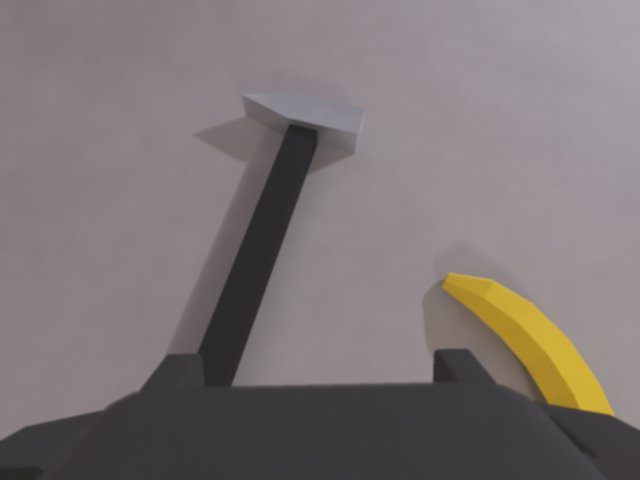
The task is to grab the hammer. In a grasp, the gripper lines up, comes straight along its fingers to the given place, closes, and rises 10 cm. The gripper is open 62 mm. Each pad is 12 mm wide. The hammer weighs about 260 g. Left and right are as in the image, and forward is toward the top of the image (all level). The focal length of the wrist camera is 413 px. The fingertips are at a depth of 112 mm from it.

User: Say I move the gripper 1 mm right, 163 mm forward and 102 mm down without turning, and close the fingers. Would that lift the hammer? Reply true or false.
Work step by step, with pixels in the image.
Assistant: Open fingertips: (274, 137) and (367, 135)
Their height above the table: 10 mm
Way in: clear.
The fingers overlap it by 12 mm from their tips.
Width at the pads: 52 mm
Once gripped, the pads press on it about 20° from head-on.
Weight: about 260 g
Center of mass: (305, 137)
The pads can hold that.
Answer: true
